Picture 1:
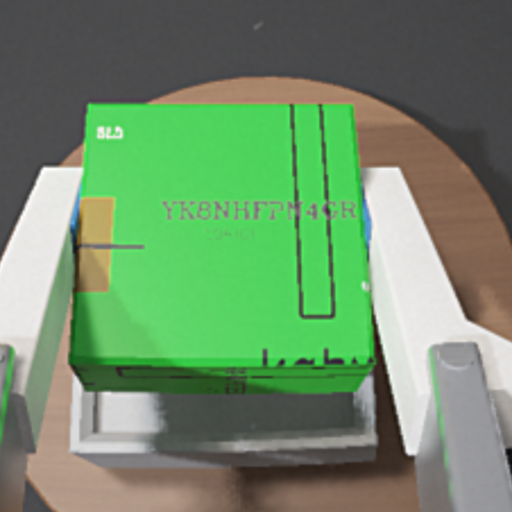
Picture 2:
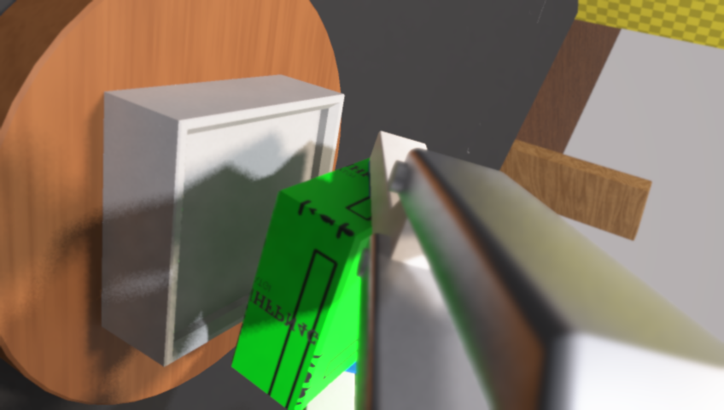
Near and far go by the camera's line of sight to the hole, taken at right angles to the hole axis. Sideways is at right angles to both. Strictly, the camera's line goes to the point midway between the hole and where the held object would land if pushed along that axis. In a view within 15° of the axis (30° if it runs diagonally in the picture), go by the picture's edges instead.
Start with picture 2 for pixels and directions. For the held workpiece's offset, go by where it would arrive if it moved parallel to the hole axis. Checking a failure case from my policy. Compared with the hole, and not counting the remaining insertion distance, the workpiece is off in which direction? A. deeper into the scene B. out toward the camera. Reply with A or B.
A
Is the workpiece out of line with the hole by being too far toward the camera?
No
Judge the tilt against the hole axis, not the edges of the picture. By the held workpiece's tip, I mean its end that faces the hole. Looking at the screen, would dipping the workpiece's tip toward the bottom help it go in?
Yes
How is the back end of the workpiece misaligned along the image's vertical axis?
Tilted down
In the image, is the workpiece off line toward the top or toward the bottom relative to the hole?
Toward the bottom
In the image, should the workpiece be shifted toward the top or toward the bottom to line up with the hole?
Toward the top
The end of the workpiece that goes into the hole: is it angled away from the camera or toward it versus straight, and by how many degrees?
Toward the camera, 5°
